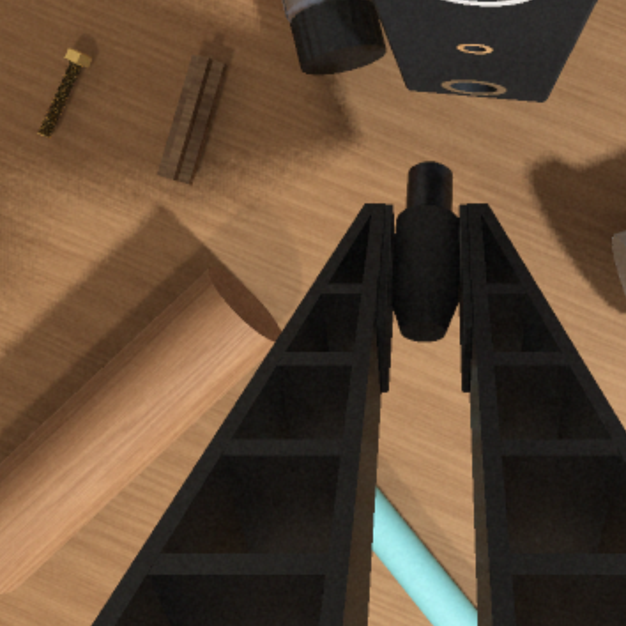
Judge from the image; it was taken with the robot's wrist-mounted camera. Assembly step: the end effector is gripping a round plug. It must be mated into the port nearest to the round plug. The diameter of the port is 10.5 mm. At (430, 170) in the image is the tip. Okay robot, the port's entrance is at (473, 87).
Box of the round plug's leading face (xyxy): [415, 160, 446, 180]
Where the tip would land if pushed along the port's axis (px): (439, 84)
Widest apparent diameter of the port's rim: 48 px
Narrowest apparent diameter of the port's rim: 10 px
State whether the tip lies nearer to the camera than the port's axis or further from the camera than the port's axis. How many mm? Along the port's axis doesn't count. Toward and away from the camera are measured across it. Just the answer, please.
0 mm
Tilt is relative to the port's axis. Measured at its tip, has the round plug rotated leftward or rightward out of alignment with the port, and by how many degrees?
Leftward, 3°
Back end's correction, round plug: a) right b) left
b
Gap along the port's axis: 19 mm
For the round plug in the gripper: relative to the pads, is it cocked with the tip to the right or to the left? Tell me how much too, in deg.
Right, 2°
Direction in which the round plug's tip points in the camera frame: [0.03, -0.83, 0.56]
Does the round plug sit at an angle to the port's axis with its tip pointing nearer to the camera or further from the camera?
Further
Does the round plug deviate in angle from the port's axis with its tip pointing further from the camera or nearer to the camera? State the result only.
Further
